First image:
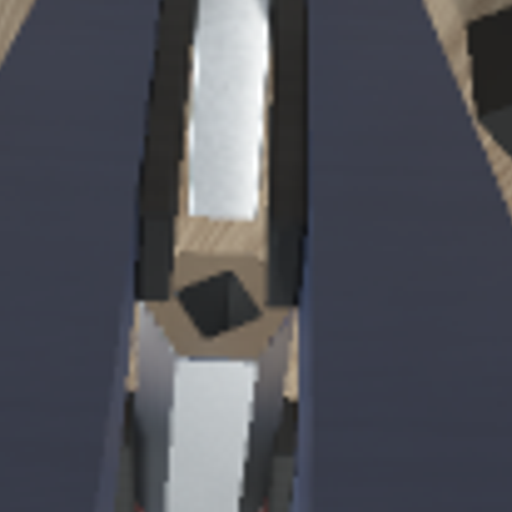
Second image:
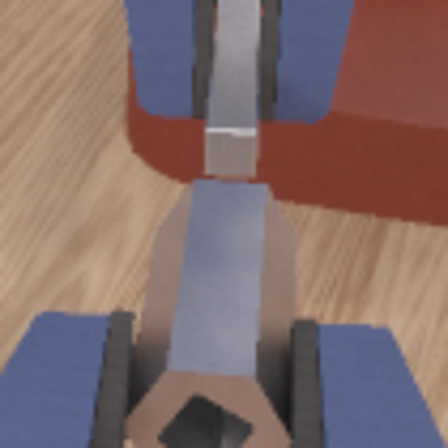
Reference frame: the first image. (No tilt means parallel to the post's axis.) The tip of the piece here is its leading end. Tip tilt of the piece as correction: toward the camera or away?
As correction, the tip should be tilted 2° away from the camera.
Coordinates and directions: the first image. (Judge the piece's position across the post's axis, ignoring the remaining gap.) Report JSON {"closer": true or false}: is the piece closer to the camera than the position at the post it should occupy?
{"closer": false}
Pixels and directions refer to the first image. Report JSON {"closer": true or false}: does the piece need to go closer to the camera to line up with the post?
{"closer": true}
